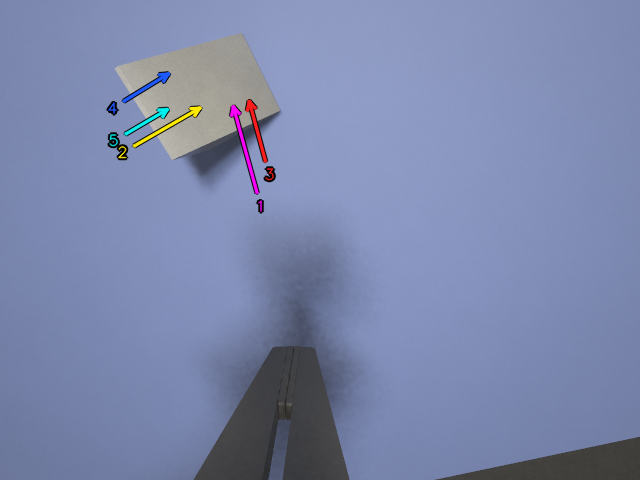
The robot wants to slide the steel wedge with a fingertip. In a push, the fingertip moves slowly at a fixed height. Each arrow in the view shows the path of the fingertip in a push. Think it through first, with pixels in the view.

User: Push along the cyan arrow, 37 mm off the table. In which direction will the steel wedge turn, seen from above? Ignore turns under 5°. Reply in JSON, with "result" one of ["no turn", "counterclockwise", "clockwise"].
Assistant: Center of mass: (203, 100)
Path: (125, 133) to (167, 109)
The line of the push goes through the center of mass.
That leaves almost no lever to turn it.
Answer: {"result": "no turn"}
